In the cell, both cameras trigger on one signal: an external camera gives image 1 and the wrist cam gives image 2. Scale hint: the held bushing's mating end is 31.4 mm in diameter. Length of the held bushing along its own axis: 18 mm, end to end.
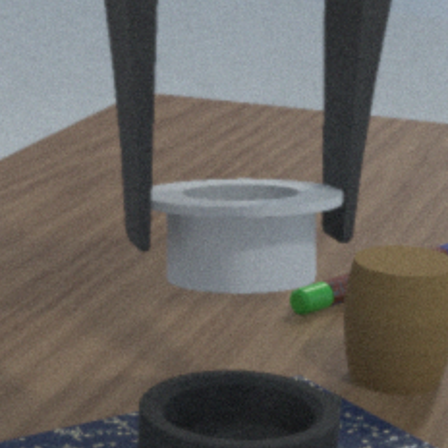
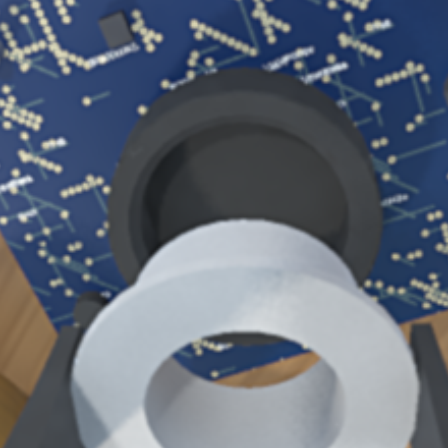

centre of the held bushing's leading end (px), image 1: (241, 278)
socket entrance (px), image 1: (239, 405)
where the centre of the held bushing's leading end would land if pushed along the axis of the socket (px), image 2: (251, 227)
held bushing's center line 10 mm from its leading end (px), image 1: (241, 231)
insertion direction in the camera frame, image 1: [-0.04, 0.92, 0.40]
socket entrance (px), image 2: (244, 228)
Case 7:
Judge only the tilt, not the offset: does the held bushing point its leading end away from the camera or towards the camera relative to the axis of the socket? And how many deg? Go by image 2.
7 degrees towards
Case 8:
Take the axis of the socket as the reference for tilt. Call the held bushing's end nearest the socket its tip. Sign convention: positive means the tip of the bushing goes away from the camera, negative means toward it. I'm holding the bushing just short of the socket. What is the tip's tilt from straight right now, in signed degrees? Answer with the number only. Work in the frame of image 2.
-7
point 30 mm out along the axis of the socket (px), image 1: (245, 275)
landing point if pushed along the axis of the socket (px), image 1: (235, 406)
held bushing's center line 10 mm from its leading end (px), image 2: (246, 367)
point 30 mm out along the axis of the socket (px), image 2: (239, 323)
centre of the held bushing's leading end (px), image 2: (246, 320)
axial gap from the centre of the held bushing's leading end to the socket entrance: 29.5 mm
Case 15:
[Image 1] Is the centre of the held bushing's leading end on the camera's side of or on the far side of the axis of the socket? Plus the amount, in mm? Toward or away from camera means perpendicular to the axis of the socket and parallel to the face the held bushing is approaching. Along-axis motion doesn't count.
0.5 mm to the camera's side
